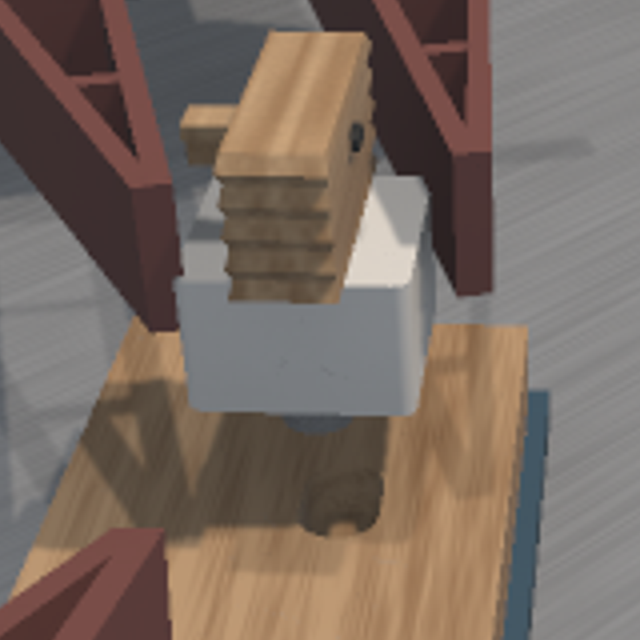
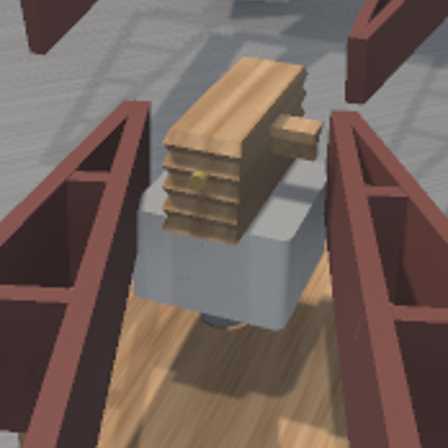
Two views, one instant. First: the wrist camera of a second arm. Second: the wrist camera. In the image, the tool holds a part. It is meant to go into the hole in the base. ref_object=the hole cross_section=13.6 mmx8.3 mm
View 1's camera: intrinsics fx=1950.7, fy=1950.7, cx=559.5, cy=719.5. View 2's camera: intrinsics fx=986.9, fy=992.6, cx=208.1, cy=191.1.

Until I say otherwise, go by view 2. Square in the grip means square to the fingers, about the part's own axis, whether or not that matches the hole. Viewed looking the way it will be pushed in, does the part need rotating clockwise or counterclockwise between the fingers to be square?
counterclockwise
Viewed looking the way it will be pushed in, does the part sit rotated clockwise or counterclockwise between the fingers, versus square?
clockwise
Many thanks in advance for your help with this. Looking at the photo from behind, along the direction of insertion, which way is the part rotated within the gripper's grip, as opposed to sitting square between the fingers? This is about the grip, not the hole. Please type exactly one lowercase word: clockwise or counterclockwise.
clockwise
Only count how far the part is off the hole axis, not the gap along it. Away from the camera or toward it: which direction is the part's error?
Toward the camera.
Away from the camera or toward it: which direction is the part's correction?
Away from the camera.
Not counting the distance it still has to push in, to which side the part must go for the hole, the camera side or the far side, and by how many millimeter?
To the far side, 8.8 mm.
